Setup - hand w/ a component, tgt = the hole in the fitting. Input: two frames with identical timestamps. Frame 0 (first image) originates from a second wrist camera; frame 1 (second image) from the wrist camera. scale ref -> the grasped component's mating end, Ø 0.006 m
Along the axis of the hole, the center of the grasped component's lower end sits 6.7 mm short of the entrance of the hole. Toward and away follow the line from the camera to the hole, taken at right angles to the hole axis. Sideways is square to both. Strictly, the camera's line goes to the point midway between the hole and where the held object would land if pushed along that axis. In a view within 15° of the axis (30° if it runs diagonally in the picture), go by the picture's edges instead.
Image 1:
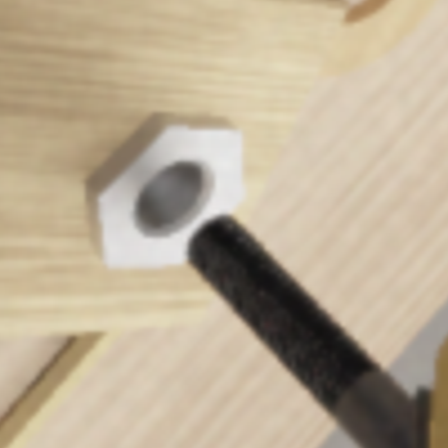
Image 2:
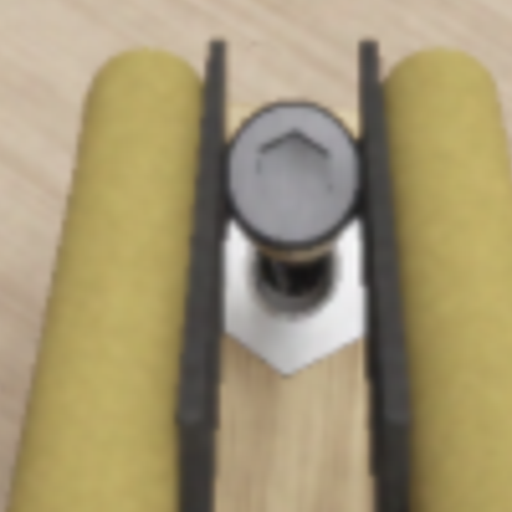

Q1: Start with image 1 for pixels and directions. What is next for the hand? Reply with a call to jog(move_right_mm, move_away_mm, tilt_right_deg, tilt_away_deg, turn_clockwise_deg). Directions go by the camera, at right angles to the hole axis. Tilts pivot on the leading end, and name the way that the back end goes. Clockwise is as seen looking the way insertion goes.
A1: jog(0.2, 0.2, 0, 0, 0)
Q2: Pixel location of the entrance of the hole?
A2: (174, 198)
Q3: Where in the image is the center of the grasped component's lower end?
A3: (211, 239)
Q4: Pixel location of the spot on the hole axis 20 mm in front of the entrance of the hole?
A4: (298, 327)
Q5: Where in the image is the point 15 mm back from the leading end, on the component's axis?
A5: (306, 339)
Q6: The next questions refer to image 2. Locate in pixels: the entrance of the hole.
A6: (293, 266)
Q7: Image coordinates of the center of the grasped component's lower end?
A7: (293, 260)
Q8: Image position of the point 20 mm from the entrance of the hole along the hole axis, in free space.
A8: (292, 234)
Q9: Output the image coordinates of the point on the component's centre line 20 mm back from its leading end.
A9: (293, 226)
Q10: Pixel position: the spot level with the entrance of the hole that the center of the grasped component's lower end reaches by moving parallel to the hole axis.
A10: (293, 270)
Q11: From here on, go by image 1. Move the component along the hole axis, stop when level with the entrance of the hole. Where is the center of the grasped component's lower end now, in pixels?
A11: (172, 198)
